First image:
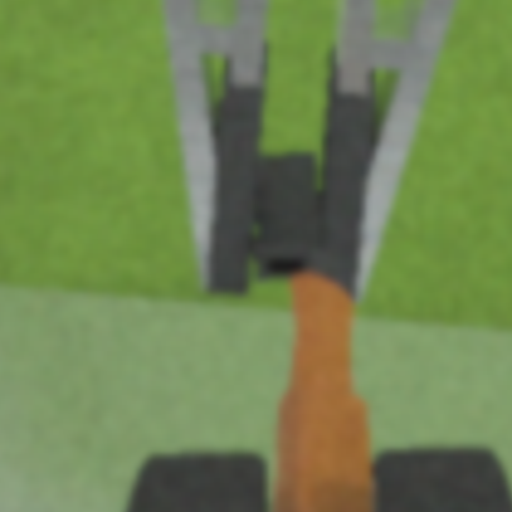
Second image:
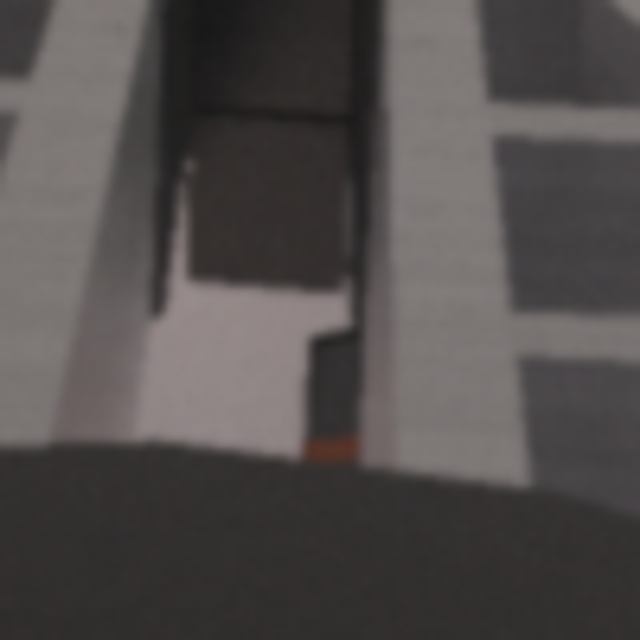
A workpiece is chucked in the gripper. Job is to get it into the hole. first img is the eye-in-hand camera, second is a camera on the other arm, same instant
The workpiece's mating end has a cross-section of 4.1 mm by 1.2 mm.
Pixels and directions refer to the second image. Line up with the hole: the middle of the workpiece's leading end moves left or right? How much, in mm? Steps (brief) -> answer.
Leading end at (349, 333), hole at (270, 271)
Gap along the axis ≈ 1.8 mm
Pushed straight in, it lands at (350, 298)
Its miss has a component of 81.1 px right
Scale that way ≈ 22.16 px/mm
Offset = 81.1 / 22.16 = 3.7 mm
Answer: 3.7 mm left
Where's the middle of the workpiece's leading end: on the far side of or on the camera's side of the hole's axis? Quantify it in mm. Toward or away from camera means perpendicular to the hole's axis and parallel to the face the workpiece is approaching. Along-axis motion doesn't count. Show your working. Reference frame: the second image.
The second image: leading end at (349, 333), hole at (270, 271)
The first image: leading end at (322, 257), hole at (287, 265)
Let g be the gap along the axis, d the offset away from the second image's camera, and s the offset to the right in the second image
s ≈ 3.7 mm
In the second image it looks 2.7 mm out along the axis: 0.87 g - 0.48 d + 0.01 s = 2.7
In the first image it looks -0.9 mm out along the axis: 0.5 g + 0.86 d + 0.07 s = -0.9
Solving: g = 1.8 mm, d = -2.4 mm
Answer: 2.4 mm to the camera's side
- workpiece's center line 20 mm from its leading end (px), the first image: (322, 362)
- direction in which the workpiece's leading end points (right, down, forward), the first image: [0.01, -0.28, 0.96]
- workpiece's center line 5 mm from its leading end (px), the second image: (344, 429)
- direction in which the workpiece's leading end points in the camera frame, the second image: [0.04, -0.90, -0.44]
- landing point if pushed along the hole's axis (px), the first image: (322, 249)
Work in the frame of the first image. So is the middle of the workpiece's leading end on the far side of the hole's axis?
no
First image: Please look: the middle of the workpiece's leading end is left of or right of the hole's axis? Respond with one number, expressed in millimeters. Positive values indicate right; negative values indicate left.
3.9
